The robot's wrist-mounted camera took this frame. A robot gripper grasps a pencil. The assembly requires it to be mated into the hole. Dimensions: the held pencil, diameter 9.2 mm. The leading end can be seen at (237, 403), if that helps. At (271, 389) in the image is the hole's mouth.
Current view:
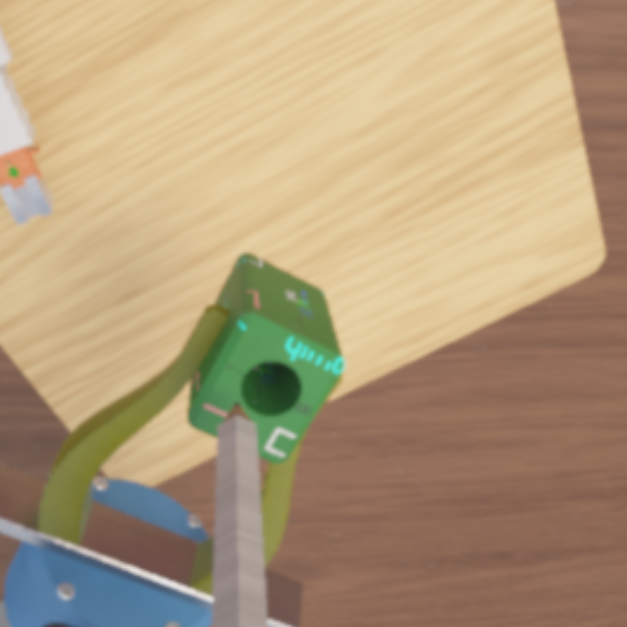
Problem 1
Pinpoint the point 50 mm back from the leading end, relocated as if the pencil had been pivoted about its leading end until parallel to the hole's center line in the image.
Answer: (239, 538)
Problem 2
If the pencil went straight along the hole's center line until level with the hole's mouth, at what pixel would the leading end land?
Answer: (236, 391)
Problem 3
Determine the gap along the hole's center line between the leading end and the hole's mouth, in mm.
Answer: 6.1 mm
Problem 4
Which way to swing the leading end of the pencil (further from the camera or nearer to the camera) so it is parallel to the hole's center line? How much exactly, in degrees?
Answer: 0.0 degrees
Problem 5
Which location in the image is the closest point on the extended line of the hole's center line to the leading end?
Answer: (272, 401)
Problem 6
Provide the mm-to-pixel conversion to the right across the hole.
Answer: 4.4
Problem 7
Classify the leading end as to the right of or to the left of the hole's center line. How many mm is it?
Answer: left, 7.8 mm
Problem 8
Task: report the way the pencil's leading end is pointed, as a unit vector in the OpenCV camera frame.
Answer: [-0.03, -0.53, 0.85]
